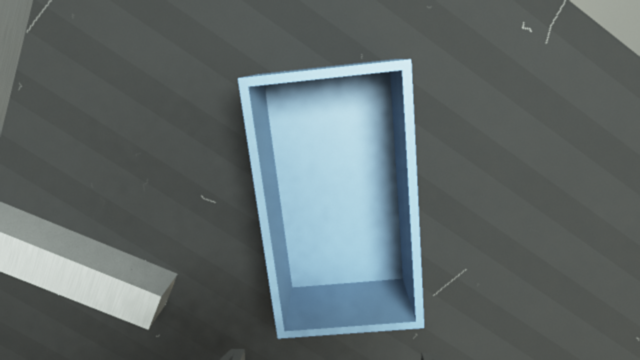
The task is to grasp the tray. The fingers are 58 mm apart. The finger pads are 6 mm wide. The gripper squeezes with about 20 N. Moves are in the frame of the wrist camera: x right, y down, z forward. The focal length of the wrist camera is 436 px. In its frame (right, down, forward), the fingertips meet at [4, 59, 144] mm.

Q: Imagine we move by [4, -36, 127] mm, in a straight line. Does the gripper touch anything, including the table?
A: Yes

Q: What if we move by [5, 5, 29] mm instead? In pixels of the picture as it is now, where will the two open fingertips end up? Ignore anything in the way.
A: [270, 340] and [417, 343]

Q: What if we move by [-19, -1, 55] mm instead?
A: [224, 307] and [351, 309]

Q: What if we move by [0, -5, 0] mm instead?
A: [244, 340] and [421, 344]
